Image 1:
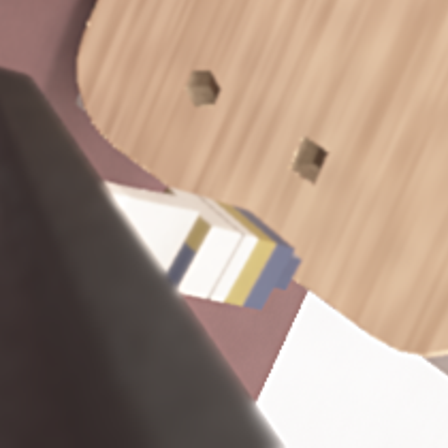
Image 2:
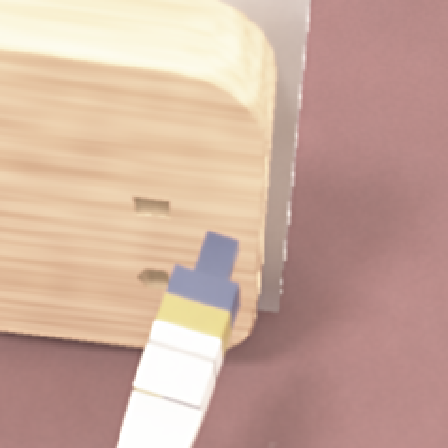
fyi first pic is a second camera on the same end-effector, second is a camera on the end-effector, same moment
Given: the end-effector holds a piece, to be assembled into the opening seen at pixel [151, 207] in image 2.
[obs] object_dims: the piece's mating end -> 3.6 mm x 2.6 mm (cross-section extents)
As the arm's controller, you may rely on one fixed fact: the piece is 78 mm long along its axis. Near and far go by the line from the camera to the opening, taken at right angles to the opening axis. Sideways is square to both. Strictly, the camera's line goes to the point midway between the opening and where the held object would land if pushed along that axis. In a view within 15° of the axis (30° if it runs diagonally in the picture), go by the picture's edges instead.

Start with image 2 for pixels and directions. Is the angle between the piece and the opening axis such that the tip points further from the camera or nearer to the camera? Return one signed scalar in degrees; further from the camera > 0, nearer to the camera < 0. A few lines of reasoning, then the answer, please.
If it were straight, the piece would be seen about 55° from end-on
It's seen about 69° from end-on
Its tail end leans 69 - 55 = 14° further from the camera, so its tip points nearer to the camera
=> -14
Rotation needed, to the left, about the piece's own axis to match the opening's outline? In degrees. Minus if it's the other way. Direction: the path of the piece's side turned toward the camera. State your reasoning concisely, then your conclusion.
Across its tip, its midline runs from (207, 234) to (239, 244)
Matched to the opening, that would run from (207, 234) to (239, 244)
So it's rolled about 0°
=> 0
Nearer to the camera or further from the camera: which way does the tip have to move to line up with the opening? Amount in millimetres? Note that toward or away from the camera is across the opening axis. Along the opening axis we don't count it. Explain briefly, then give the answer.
Image 2: tip at (223, 239), opening at (151, 207)
Image 1: tip at (285, 267), opening at (308, 160)
Let g be the gap along the axis, d the offset away from image 2's camera, and s the offset to the right in image 2
s ≈ 8.2 mm
In image 2 it looks 1.8 mm out along the axis: 0.81 g + 0.59 d - 0.02 s = 1.8
In image 1 it looks 9.4 mm across the axis (down is positive): -0.77 d + 0.64 s = 9.4
Solving: g = 6.4 mm, d = -5.4 mm
=> 5.4 mm further
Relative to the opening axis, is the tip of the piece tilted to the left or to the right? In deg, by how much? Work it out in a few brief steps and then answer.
Tip at (223, 239)
20 mm back along its center line: (165, 411)
If it were straight, that would be at (201, 403)
The difference has a component of 33.0 px to the left
At about 9.86 px/mm, that's 33.0 / 9.86 = 3.3 mm
Its tail end leans asin(3.3 / 20) = 9° that way, so its tip points to the right
=> 9° right
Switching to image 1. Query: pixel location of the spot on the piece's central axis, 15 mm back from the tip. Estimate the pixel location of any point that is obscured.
(197, 244)
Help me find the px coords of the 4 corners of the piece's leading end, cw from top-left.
(284, 244), (303, 259), (286, 290), (267, 274)
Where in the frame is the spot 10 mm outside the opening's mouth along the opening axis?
(263, 171)
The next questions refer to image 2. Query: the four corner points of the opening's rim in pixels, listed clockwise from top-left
(133, 196), (169, 201), (170, 217), (134, 213)
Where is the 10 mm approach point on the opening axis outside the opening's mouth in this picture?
(139, 282)
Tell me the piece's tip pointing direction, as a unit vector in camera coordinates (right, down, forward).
[0.28, -0.94, 0.19]
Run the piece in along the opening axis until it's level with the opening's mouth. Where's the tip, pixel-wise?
(230, 191)
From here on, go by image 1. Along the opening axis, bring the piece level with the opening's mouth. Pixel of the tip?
(313, 257)
